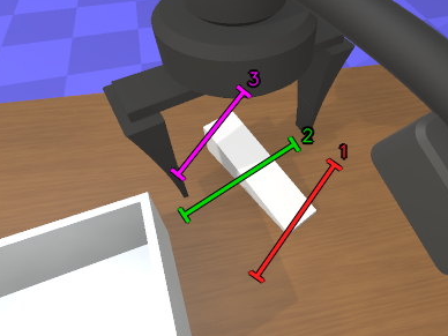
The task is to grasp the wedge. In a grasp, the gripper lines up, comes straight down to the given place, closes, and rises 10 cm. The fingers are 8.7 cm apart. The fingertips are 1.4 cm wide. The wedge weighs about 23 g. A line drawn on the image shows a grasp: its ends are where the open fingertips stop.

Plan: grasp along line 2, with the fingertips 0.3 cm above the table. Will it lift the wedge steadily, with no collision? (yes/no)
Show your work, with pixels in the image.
Open fingertips: (184, 215) and (294, 144)
Way in: clear.
The fingers overlap it by 1.3 cm from their tips.
Width at the pads: 2.3 cm
Once gripped, the pads press on it head-on.
Weight: about 23 g
Center of mass: (247, 161), 0.5 cm horizontally from the middle of where it's gripped
The pads can hold that.
Answer: yes
